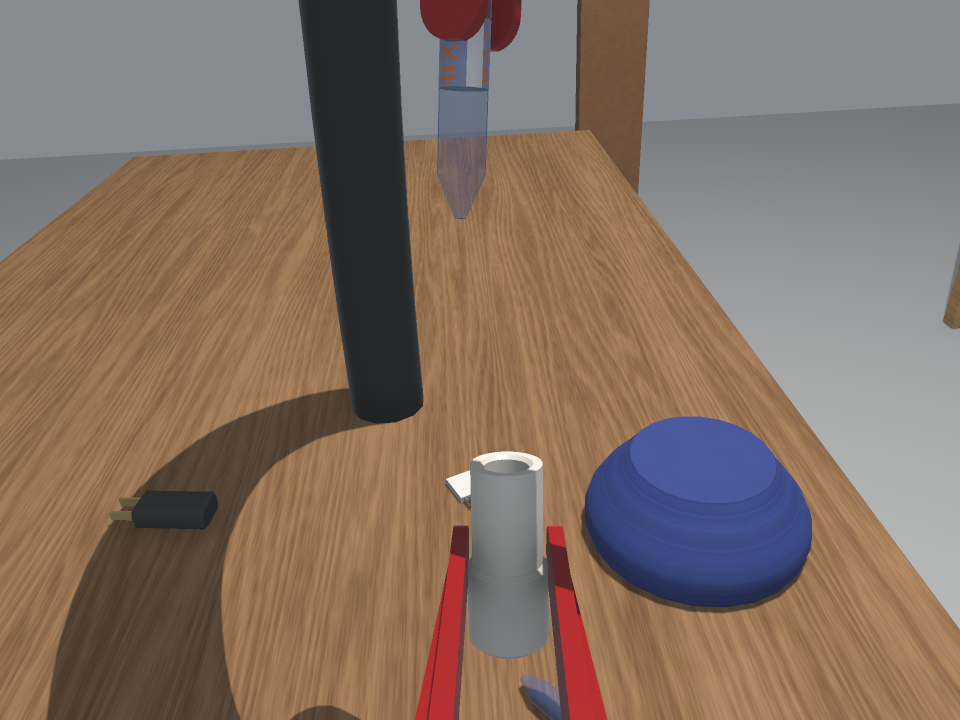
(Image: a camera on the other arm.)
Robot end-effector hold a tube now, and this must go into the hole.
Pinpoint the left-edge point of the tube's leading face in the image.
(454, 218)

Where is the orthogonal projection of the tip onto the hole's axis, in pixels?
(502, 217)

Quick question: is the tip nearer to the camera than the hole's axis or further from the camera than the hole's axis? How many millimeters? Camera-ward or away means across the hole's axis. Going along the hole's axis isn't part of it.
4.7 mm nearer

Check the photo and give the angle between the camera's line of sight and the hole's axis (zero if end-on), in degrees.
70

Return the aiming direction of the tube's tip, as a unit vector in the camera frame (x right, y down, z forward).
[-0.03, 0.97, 0.24]

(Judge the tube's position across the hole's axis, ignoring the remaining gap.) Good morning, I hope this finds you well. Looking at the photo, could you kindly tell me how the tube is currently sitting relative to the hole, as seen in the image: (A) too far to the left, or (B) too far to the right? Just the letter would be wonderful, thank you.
A

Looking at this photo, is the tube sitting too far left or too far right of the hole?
It's sitting too far left.

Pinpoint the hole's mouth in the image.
(506, 463)

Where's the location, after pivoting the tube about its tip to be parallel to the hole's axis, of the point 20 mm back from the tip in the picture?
(457, 133)

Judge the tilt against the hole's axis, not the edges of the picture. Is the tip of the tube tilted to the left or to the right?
The tip is tilted to the left.

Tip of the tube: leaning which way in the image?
Left

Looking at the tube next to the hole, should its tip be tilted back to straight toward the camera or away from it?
Its tip should be tilted back toward the camera.

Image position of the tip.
(460, 218)

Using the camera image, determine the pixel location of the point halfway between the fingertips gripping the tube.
(470, 45)

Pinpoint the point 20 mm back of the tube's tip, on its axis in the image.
(462, 133)

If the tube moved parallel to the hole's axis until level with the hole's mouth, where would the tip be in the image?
(466, 470)

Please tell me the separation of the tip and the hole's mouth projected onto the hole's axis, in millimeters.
64.8
